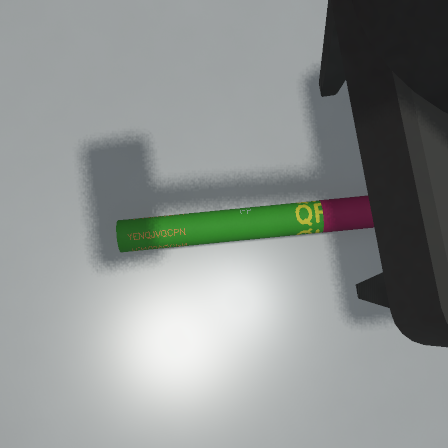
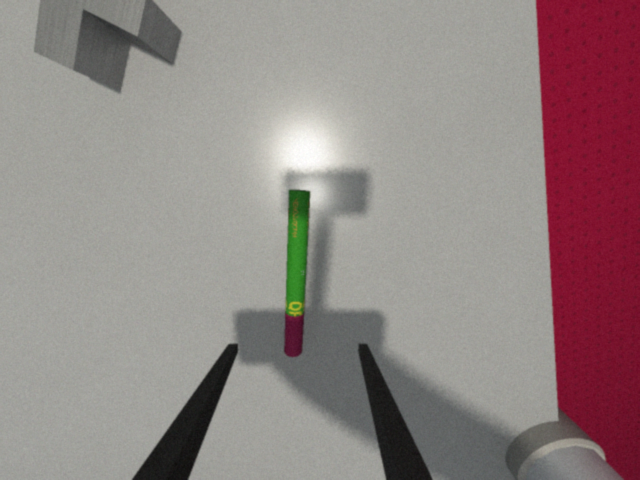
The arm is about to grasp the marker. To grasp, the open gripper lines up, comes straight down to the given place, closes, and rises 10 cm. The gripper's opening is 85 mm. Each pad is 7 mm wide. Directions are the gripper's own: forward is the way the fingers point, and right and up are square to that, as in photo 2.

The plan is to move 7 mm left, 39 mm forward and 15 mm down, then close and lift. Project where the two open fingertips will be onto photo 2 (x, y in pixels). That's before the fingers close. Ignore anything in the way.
(244, 330) and (341, 330)

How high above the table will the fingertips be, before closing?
5 mm

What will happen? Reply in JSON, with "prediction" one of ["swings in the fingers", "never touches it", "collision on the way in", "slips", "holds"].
{"prediction": "holds"}

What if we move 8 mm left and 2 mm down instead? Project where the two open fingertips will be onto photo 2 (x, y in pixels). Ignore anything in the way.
(227, 348) and (347, 349)

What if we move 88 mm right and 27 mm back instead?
(371, 377) and (509, 377)
